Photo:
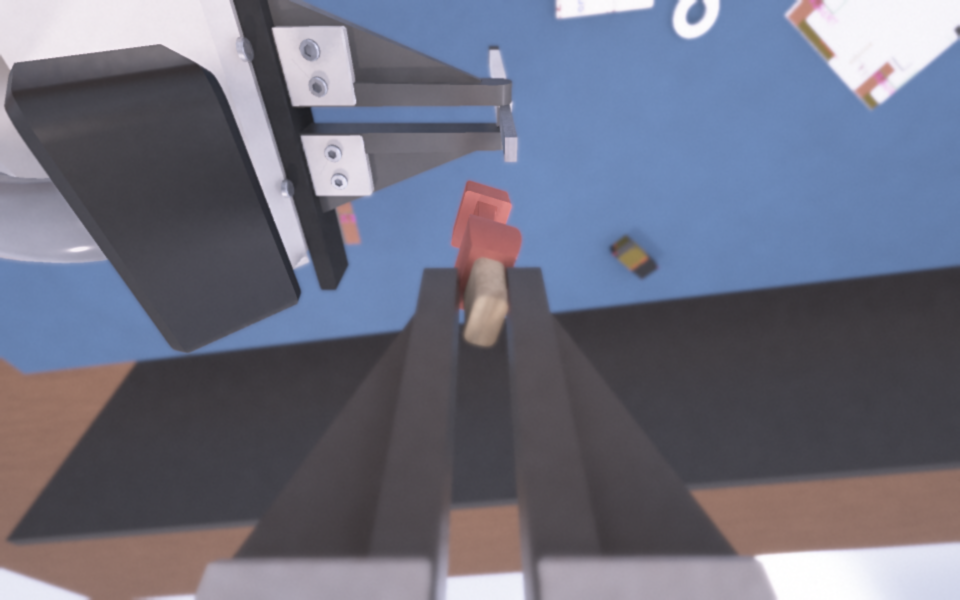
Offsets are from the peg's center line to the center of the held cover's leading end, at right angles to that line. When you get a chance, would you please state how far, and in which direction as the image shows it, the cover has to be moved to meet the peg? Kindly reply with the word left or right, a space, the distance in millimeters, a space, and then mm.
right 8.1 mm
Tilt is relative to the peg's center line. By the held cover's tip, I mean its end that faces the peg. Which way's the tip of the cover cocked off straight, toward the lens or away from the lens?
Away
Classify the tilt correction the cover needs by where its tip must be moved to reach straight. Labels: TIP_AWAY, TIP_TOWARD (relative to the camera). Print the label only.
TIP_TOWARD
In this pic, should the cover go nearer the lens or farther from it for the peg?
Nearer
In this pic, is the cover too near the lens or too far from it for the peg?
Too far
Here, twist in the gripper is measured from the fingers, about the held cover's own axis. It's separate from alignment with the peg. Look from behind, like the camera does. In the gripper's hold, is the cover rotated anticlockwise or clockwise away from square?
It's rotated clockwise by 18 degrees.
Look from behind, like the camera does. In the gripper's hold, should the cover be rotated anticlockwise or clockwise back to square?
It should be rotated anticlockwise by 18 degrees.
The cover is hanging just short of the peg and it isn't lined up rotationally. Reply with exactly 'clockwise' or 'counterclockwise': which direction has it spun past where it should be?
clockwise
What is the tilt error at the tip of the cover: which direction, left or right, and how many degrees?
Left, 2°
